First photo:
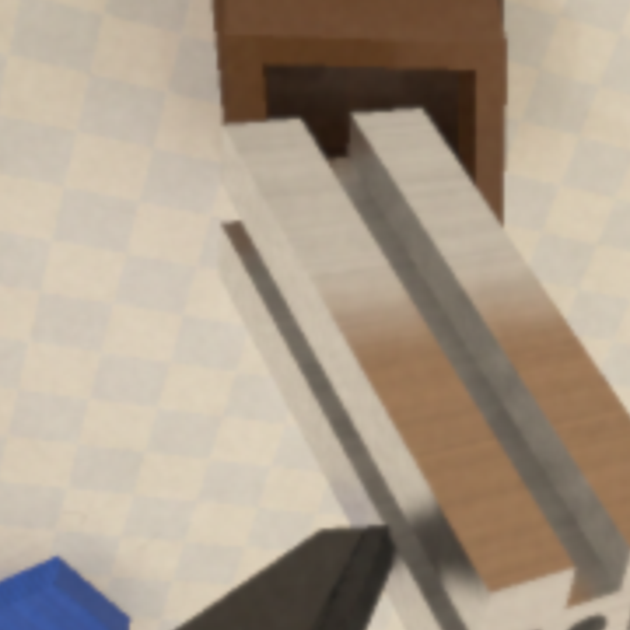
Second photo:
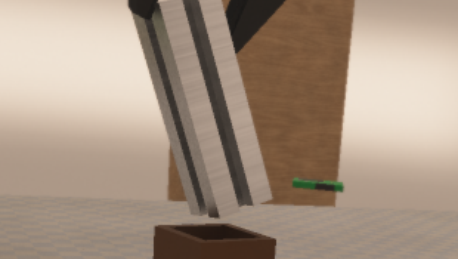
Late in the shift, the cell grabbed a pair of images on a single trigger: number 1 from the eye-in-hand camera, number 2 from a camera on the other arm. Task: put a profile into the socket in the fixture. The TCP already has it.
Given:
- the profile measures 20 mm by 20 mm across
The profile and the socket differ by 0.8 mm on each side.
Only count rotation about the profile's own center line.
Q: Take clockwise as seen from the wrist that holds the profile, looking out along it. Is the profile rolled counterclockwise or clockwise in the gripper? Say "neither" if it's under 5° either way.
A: Clockwise
